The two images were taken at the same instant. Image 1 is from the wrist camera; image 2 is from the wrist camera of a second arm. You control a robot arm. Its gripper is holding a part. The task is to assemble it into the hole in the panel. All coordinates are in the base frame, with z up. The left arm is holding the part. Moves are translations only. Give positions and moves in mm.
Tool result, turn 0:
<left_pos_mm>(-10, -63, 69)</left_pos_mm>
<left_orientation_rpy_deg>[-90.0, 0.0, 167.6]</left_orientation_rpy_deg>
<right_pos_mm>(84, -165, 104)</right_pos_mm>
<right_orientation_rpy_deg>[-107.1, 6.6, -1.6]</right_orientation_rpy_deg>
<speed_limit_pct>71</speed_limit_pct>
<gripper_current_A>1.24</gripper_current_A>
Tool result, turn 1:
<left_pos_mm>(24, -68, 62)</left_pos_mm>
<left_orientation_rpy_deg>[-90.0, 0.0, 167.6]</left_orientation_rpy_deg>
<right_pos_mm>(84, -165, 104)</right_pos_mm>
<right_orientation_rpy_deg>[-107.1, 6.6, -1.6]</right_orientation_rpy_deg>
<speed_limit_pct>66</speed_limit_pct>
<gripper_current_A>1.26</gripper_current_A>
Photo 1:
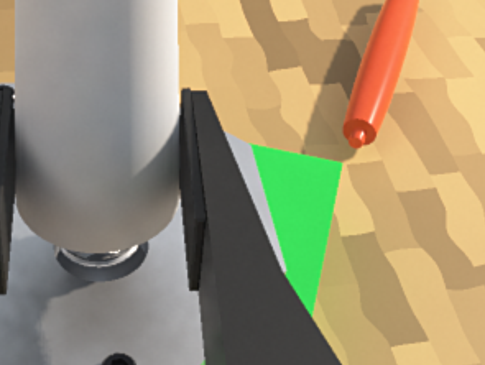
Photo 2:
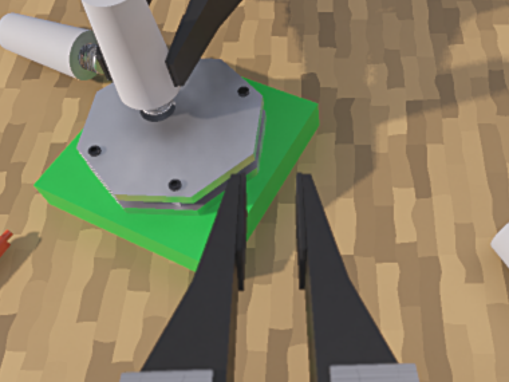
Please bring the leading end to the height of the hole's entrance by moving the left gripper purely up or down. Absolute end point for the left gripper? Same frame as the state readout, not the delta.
(24, -68, 59)

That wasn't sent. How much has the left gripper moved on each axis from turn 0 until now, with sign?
(34, -5, -7)

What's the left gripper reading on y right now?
-68 mm
